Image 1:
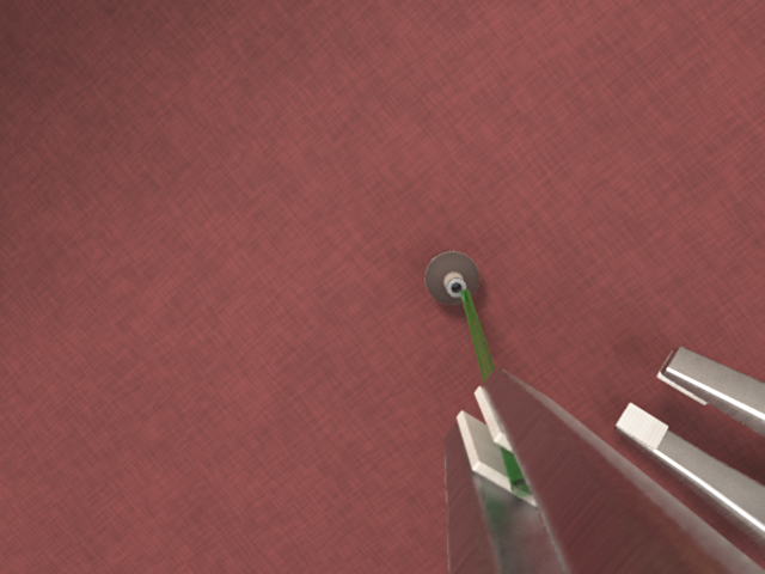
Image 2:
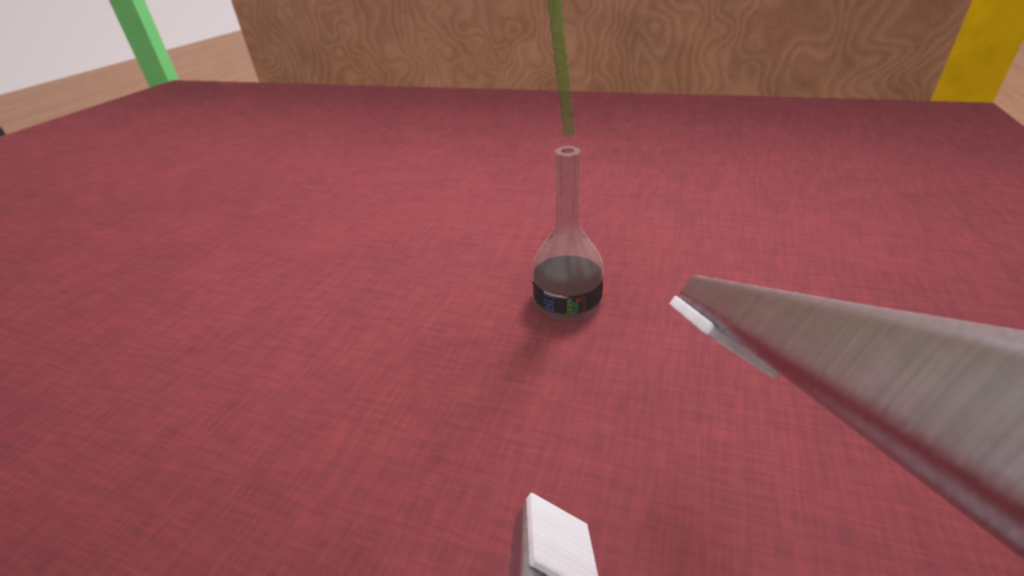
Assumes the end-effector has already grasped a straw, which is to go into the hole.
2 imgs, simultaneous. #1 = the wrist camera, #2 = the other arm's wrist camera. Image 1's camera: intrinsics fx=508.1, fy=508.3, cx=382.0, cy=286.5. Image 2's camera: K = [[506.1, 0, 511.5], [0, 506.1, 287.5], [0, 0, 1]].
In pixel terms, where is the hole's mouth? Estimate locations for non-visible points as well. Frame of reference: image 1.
(456,287)
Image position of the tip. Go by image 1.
(465,294)
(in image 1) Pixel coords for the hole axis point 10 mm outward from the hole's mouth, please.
(457,289)
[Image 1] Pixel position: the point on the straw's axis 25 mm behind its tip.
(469,308)
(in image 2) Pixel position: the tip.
(569,134)
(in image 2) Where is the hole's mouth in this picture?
(567,150)
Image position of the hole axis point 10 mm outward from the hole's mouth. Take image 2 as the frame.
(567,125)
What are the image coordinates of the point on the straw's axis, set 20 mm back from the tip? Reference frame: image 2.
(563,82)
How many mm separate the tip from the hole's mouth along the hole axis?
8.2 mm
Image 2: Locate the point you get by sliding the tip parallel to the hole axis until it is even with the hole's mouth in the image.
(569,154)
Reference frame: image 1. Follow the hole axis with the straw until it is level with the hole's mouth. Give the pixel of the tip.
(464,292)
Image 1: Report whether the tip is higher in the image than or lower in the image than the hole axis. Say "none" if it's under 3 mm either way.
none
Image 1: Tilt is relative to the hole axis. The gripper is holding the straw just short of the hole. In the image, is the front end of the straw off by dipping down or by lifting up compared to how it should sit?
up
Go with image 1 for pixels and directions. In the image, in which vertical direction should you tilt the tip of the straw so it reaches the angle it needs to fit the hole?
Down
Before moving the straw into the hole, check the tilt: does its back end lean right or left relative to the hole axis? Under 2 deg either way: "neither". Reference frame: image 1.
neither
